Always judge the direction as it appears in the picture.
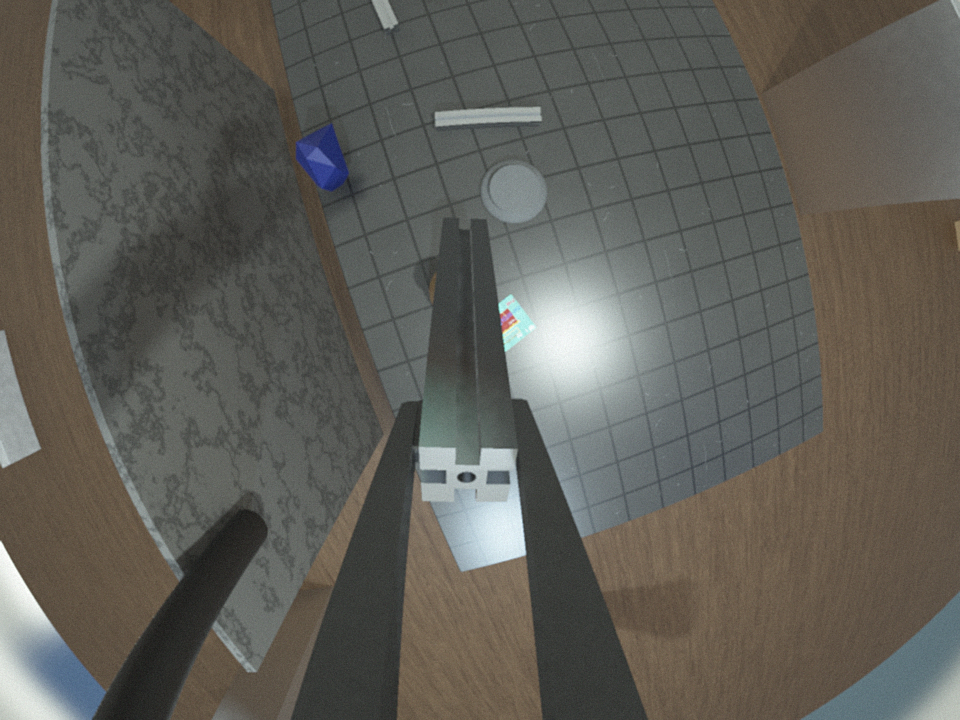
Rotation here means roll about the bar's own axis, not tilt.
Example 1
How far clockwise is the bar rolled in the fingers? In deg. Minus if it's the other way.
4
